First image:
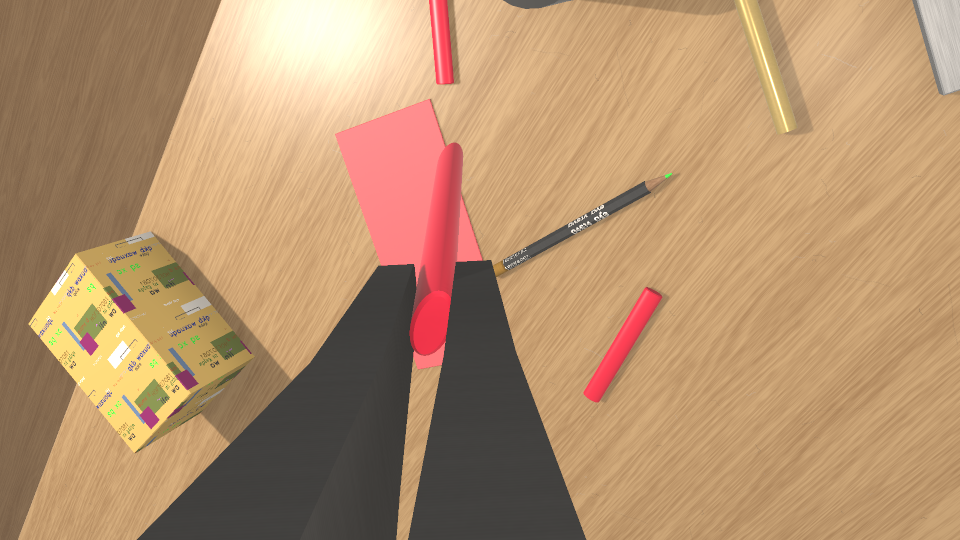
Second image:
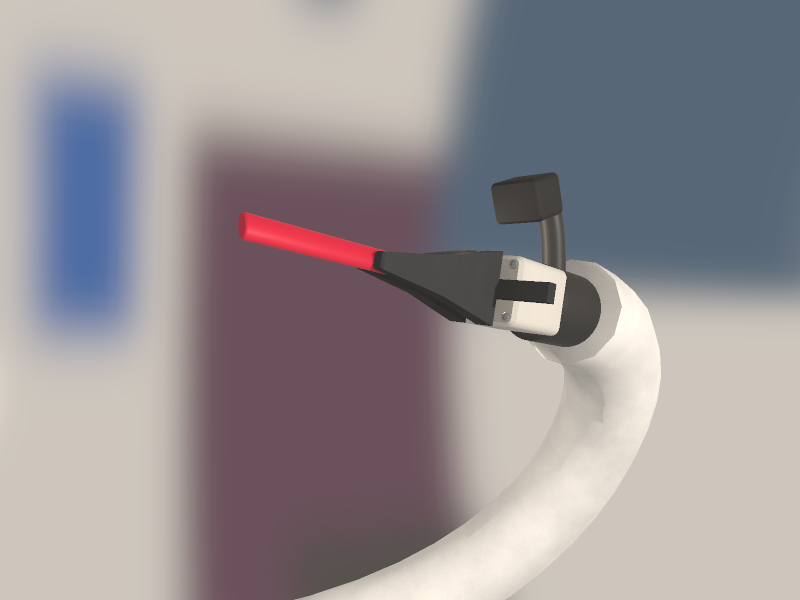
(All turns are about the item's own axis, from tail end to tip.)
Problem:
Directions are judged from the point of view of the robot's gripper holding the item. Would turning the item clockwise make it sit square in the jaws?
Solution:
No
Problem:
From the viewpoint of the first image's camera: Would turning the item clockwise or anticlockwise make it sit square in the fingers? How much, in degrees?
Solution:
Anticlockwise, 21°
